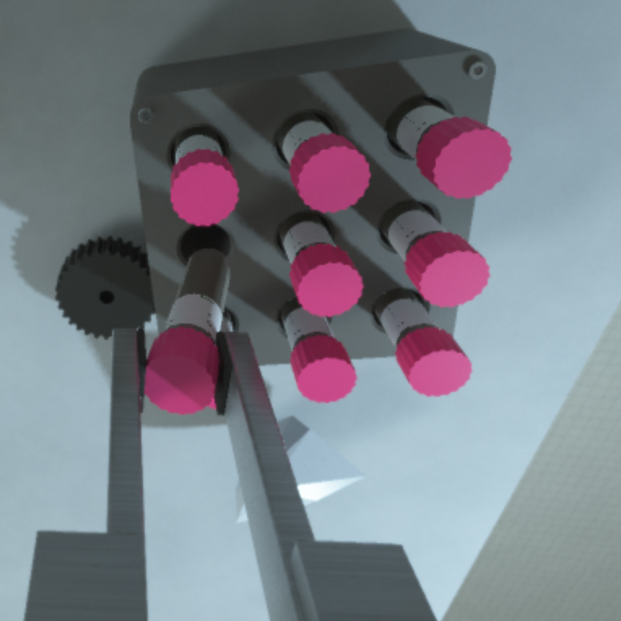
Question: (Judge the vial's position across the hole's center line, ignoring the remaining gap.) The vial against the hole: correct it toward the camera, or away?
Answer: toward the camera
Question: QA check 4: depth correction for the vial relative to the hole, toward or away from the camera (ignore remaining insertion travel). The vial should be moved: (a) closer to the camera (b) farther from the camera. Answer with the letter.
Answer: a
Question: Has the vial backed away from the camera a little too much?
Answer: Yes
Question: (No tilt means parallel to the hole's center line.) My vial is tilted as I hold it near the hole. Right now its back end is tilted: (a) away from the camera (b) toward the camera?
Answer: b
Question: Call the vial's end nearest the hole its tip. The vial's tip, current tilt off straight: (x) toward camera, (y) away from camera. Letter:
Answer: y
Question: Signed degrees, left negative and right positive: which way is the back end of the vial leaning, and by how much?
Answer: -10°
